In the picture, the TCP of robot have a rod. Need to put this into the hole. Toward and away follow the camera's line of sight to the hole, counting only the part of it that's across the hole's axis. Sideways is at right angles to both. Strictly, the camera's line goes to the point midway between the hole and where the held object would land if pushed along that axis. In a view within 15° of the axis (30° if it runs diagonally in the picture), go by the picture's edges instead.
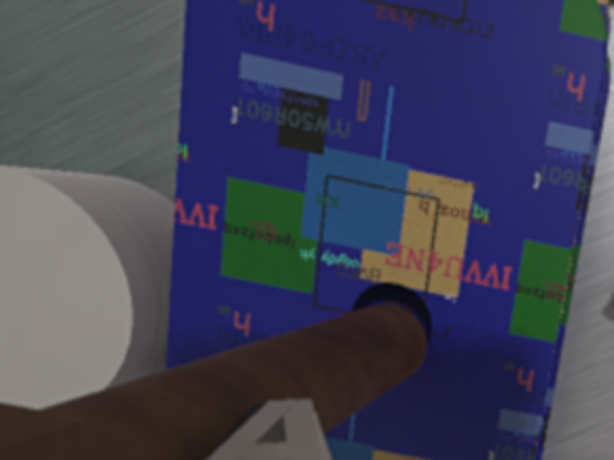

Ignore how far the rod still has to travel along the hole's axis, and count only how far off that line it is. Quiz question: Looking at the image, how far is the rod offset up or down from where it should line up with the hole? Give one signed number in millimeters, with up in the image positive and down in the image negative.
-3.2 mm
